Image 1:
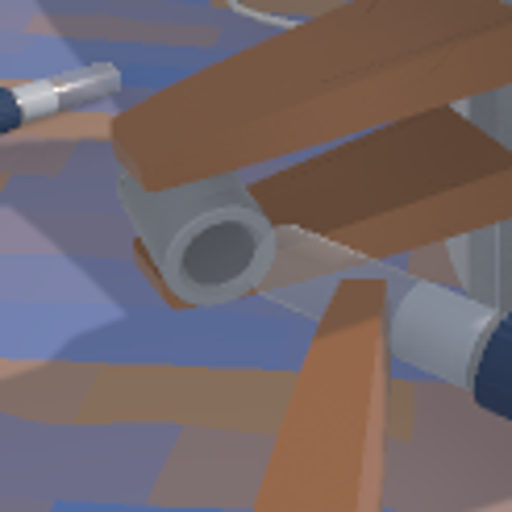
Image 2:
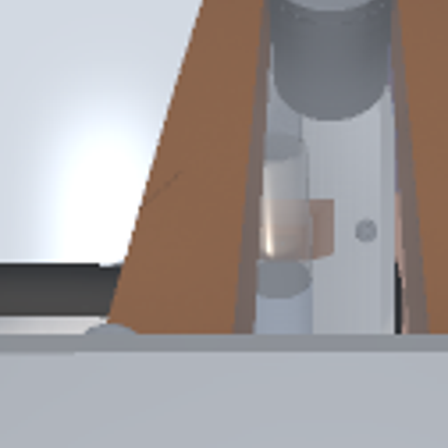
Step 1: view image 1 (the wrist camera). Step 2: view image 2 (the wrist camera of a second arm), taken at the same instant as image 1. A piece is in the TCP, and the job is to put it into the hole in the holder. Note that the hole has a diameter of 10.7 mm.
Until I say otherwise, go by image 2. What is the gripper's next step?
Tilt the piece's tail end 28.9° away from the camera, pivoting on its tip. Move the piece 9 mm right and 3 mm away from the camera. Then slide it straight in.
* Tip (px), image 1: (273, 258)
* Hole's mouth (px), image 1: (222, 258)
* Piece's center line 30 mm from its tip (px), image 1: (465, 342)
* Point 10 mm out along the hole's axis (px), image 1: (247, 298)
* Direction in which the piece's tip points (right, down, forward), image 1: [-0.86, -0.31, 0.41]
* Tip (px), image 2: (275, 146)
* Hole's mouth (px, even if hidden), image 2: (330, 73)
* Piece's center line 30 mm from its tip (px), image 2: (280, 324)
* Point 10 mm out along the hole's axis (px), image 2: (330, 114)
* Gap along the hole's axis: 14 mm
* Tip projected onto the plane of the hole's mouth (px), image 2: (272, 91)
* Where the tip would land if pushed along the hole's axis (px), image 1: (236, 204)
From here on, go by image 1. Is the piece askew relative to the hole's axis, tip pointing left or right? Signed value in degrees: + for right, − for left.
-26.6
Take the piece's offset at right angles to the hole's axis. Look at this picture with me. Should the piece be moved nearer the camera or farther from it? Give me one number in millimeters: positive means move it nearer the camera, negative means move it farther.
-7 mm
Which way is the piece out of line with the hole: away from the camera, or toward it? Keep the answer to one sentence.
It is out of line toward the camera.
